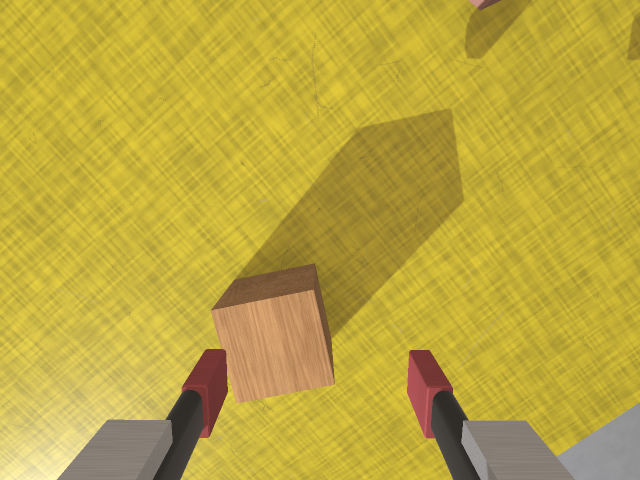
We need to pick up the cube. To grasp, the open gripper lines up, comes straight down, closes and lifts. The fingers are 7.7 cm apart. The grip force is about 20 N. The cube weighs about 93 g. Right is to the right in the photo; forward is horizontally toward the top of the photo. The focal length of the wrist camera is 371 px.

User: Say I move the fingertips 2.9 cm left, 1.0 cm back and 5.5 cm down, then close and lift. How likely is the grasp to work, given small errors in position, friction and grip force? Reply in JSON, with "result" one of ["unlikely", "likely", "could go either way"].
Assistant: {"result": "could go either way"}
